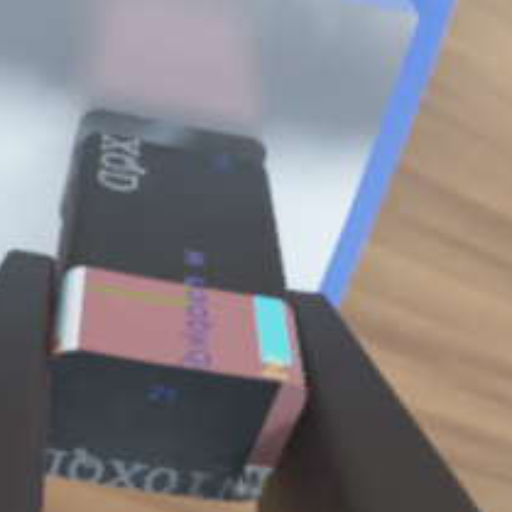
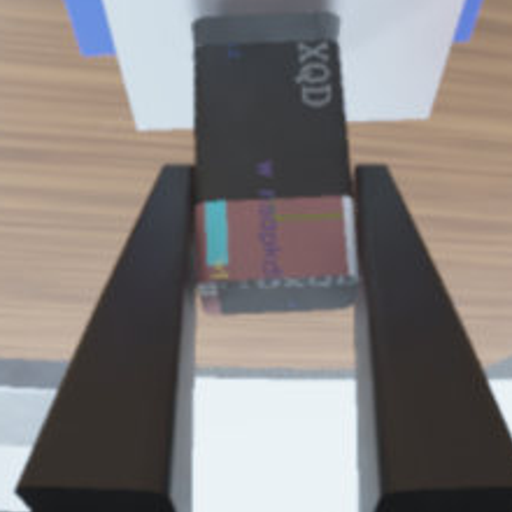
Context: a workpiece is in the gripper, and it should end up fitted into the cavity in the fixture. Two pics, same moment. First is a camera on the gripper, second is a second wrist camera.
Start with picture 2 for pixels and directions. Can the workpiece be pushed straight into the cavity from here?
Yes. It's lined up and straight, so slide it straight in.
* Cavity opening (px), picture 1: (161, 185)
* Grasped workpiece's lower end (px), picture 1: (162, 207)
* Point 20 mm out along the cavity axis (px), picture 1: (161, 300)
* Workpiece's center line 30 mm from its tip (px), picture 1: (163, 407)
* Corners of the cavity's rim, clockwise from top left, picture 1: (83, 104), (272, 141), (233, 257), (54, 224)
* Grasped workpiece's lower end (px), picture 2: (266, 70)
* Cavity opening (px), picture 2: (266, 44)
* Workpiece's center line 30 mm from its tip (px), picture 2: (277, 274)
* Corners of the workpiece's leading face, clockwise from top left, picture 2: (191, 45), (341, 39), (334, 93), (198, 99)
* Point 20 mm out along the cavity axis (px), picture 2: (272, 172)
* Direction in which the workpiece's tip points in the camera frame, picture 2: [-0.05, -0.93, 0.37]
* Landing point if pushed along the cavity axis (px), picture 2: (265, 44)
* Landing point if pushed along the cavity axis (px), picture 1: (162, 185)
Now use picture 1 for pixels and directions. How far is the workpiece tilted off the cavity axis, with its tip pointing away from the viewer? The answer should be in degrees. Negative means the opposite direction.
0
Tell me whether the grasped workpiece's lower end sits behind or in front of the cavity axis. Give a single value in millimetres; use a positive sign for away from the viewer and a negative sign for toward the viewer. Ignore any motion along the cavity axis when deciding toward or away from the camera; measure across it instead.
0.0
